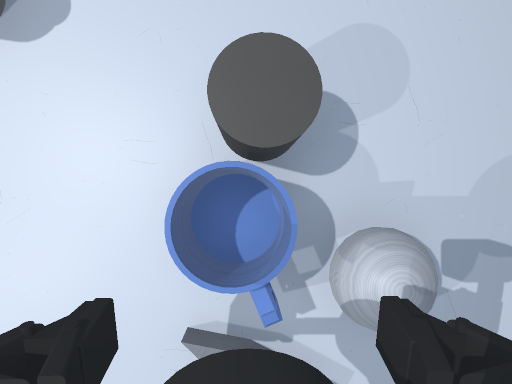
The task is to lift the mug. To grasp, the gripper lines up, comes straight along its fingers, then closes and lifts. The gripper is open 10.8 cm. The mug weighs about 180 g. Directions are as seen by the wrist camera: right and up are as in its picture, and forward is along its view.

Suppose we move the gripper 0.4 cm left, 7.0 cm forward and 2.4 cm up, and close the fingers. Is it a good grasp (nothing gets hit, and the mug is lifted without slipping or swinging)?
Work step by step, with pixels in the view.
Open fingertips: [154, 241] and [331, 241]
Their height above the table: 6.2 cm
Way in: clear.
The fingers overlap it by 1.8 cm from their tips.
Width at the pads: 7.4 cm
Once gripped, the pads press on it head-on.
Weight: about 180 g
Center of mass: [237, 229]
The pads can hold that.
Answer: Yes.
